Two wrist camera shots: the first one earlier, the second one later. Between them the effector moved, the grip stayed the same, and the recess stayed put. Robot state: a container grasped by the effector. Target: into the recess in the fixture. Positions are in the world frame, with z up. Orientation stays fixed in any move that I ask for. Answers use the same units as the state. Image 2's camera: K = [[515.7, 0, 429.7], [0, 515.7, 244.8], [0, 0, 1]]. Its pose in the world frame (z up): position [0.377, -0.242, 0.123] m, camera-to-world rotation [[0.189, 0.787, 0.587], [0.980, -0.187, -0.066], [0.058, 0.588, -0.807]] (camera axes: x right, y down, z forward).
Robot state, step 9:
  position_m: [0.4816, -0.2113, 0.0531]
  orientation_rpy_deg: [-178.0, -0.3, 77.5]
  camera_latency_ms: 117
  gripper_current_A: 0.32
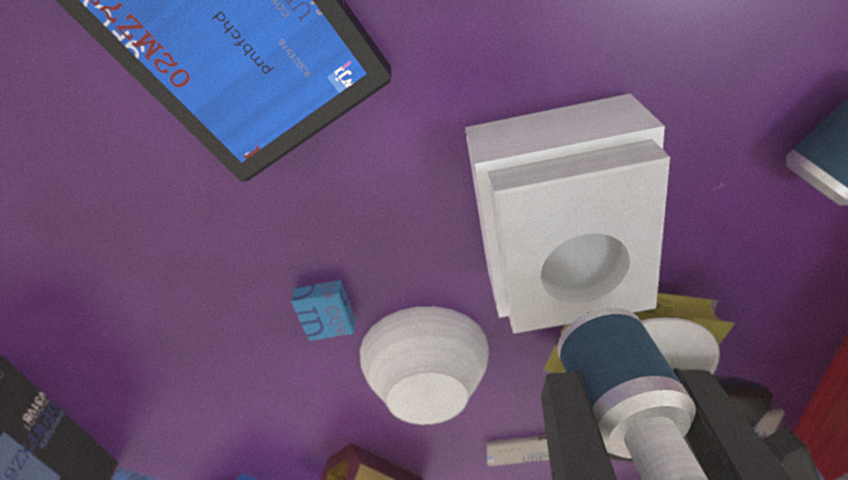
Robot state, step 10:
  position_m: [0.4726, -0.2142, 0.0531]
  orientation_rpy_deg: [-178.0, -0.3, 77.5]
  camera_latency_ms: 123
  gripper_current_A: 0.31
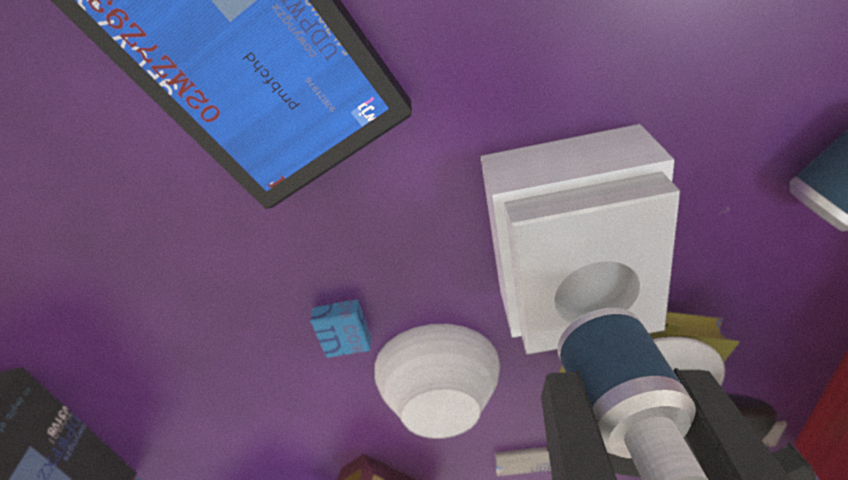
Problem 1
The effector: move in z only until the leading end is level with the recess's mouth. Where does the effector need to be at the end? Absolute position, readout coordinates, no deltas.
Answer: [0.4726, -0.2142, 0.0414]
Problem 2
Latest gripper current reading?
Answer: 0.31 A
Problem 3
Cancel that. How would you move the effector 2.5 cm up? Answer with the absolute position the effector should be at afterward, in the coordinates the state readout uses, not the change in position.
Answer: [0.4726, -0.2142, 0.0781]
